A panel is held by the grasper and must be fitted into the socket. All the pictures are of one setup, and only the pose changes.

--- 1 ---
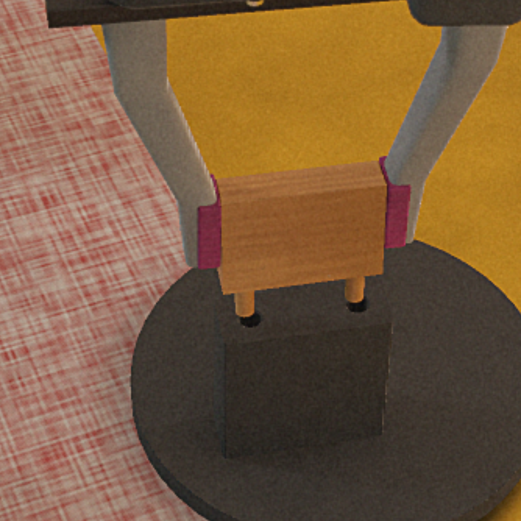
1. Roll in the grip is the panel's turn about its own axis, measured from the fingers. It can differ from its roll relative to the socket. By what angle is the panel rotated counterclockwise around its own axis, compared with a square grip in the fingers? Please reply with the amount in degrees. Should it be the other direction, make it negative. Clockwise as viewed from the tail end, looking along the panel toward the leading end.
0
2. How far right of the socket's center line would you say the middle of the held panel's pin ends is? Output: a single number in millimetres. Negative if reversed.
-1
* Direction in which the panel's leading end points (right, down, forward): [-0.05, 0.76, 0.65]

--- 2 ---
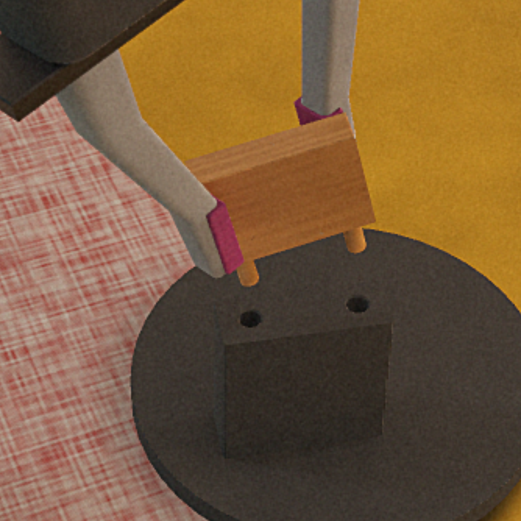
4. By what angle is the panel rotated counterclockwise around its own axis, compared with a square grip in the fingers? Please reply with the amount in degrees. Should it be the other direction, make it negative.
-31
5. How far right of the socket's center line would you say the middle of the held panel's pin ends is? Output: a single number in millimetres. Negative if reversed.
-1
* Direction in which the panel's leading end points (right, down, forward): [0.15, 0.70, 0.70]

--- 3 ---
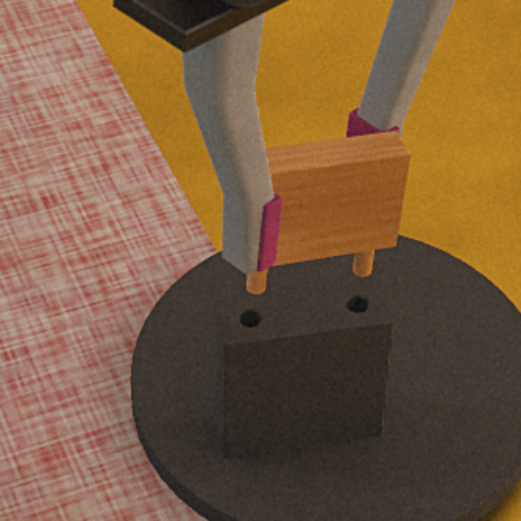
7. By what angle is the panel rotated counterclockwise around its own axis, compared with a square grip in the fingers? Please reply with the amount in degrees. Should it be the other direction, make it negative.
-28
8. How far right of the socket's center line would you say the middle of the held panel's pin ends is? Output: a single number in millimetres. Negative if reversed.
1
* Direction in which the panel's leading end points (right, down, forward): [-0.13, 0.77, 0.62]

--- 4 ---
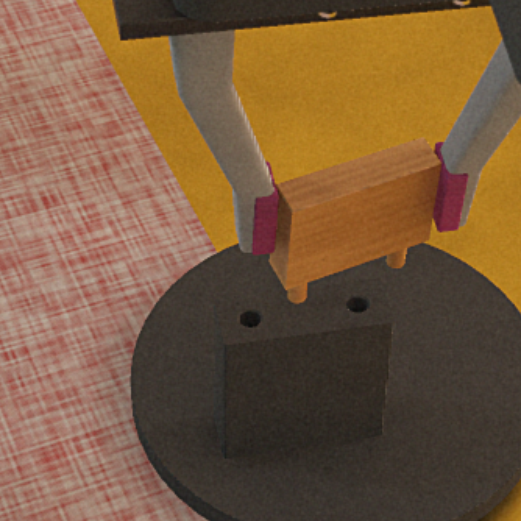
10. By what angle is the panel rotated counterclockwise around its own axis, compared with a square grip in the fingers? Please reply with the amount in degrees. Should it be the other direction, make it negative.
14
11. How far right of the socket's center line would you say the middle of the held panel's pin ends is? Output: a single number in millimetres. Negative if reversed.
12
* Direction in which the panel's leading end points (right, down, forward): [-0.11, 0.66, 0.75]

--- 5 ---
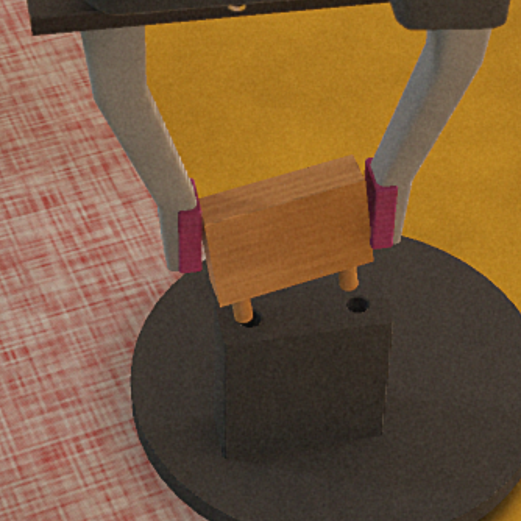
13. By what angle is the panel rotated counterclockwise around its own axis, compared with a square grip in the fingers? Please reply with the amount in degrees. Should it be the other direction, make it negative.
5
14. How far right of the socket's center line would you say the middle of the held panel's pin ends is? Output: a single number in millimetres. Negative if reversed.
-2
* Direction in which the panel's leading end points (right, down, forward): [0.05, 0.70, 0.71]

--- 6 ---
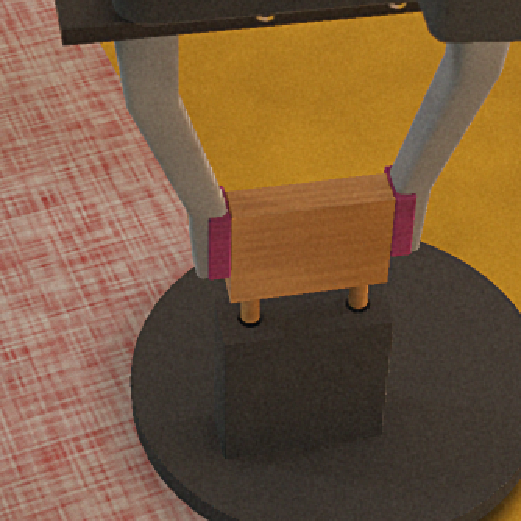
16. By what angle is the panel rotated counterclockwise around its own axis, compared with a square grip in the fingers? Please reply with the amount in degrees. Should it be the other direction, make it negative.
0
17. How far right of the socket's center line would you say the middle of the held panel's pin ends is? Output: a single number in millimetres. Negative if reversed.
0
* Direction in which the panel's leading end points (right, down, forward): [-0.08, 0.73, 0.68]

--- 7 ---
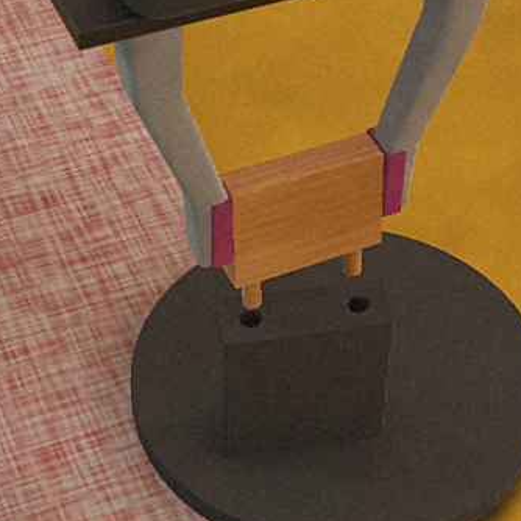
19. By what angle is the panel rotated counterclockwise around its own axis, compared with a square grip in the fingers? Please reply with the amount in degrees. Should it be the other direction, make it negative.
0
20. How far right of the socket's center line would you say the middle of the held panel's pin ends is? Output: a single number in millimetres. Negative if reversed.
-1
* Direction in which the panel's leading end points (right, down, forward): [-0.03, 0.77, 0.64]
